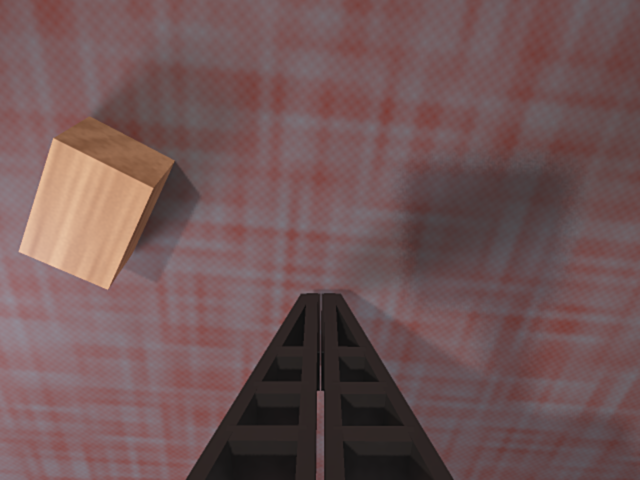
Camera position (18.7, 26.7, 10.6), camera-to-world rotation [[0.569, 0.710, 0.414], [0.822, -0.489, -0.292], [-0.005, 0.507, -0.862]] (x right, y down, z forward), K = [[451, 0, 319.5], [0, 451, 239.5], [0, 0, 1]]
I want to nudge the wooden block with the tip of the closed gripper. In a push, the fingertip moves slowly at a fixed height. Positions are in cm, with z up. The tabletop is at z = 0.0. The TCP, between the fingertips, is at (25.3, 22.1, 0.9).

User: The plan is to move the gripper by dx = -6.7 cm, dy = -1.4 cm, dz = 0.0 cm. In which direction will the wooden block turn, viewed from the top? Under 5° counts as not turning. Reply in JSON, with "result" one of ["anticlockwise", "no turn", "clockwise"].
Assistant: {"result": "anticlockwise"}

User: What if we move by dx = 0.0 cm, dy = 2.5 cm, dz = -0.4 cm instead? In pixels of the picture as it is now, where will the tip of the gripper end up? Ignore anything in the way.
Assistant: (396, 261)

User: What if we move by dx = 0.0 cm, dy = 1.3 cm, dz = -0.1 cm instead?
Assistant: (360, 288)

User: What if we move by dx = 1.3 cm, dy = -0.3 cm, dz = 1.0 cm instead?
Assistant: (339, 369)

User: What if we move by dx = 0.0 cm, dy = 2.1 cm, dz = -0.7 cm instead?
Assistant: (382, 263)
